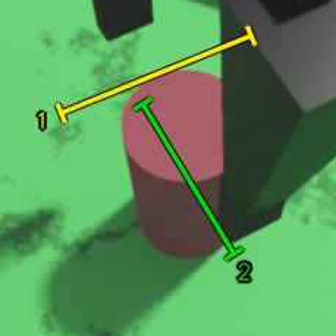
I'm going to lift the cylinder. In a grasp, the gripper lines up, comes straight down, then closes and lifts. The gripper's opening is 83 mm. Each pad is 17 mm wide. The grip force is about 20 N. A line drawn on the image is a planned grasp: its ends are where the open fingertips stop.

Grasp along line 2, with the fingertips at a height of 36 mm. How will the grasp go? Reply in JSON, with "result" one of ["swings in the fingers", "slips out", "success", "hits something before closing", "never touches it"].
{"result": "success"}
